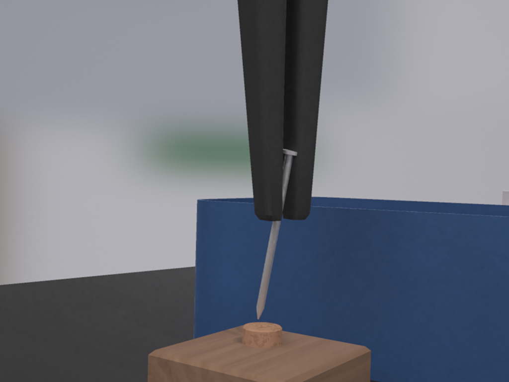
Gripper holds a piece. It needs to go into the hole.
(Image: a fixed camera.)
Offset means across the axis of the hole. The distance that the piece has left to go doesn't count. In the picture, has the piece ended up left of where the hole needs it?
Yes
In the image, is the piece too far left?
Yes
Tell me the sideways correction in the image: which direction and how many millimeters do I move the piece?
Right, 1.4 mm
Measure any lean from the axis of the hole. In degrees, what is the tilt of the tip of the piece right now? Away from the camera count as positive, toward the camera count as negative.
+6°
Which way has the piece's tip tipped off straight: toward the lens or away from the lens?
Away from the lens, by 6°.
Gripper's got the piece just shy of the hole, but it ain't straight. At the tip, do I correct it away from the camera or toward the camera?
Toward
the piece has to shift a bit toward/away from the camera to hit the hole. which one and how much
toward, 2.7 mm
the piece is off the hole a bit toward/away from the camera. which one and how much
away, 2.7 mm
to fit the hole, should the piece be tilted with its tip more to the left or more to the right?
right
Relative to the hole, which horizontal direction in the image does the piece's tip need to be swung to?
Right
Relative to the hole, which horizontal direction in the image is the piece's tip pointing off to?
Left
